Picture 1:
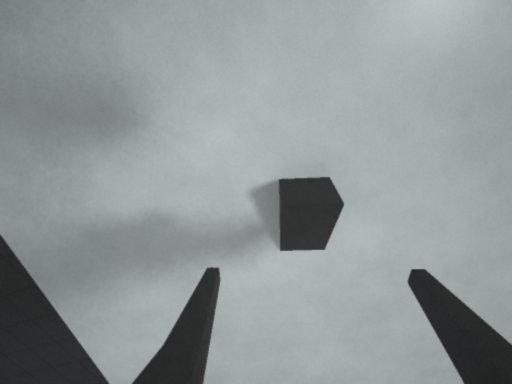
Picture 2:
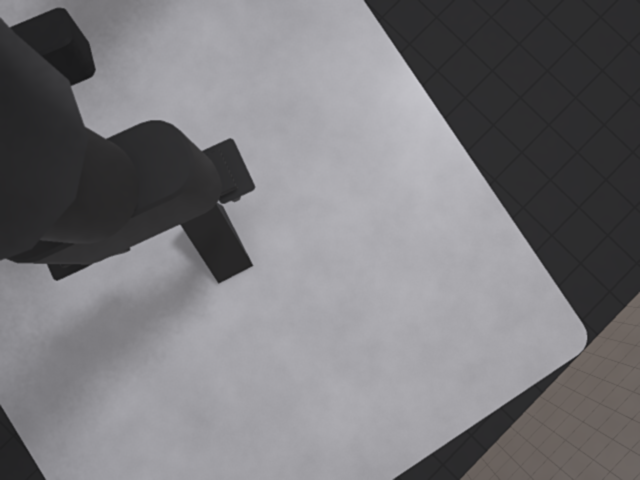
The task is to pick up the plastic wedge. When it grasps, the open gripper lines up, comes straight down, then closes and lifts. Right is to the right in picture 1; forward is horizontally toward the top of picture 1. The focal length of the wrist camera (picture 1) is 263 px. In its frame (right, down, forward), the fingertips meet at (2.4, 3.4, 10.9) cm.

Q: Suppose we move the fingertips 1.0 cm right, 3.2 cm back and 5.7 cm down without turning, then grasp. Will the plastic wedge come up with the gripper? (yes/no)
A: no

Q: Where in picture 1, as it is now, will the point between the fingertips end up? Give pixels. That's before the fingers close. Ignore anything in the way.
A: (308, 246)
